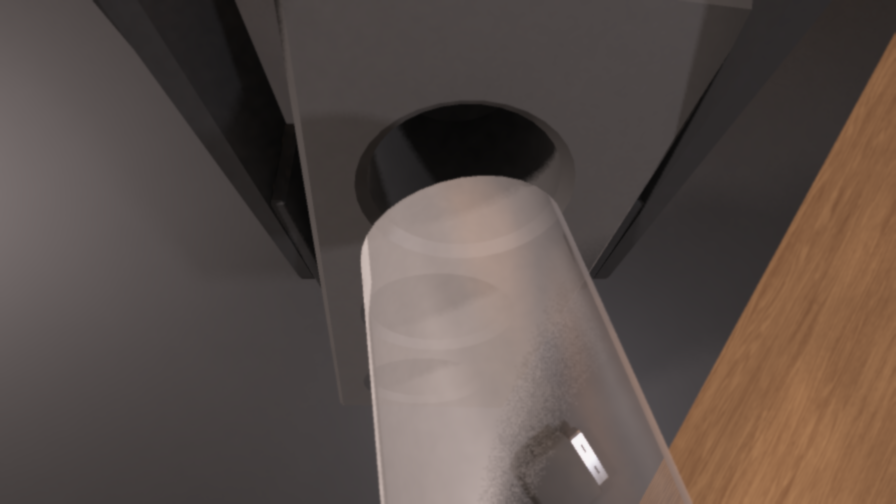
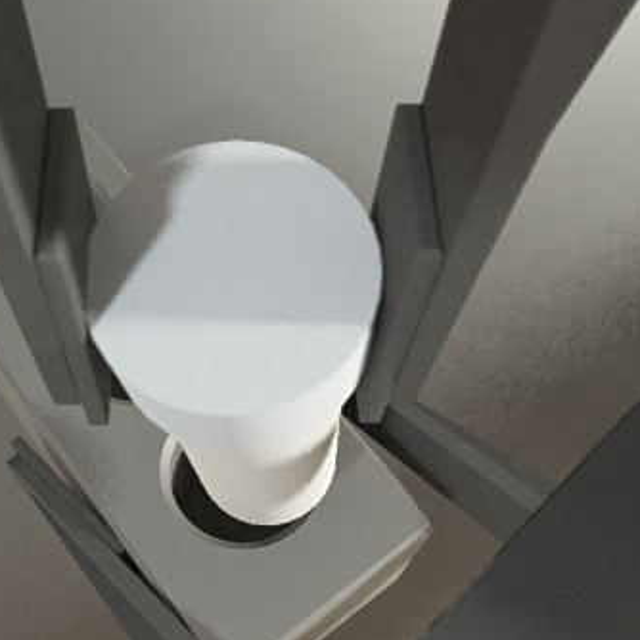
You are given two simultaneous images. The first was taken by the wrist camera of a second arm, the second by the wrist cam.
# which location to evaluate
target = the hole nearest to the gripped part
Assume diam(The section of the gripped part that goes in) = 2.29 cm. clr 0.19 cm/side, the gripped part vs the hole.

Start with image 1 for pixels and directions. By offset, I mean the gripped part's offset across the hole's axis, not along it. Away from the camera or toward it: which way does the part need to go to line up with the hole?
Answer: away
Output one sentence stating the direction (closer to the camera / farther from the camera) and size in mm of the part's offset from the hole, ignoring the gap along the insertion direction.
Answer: The part is 5 mm closer to the camera.
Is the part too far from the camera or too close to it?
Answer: Too close to the camera, by 5 mm.
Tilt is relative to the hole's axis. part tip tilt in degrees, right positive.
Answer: -9
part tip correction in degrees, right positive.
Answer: 9
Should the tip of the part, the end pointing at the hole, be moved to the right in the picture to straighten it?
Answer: Yes
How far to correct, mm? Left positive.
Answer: -1 mm
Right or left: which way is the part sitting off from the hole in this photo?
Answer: left
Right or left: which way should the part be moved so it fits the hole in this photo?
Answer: right
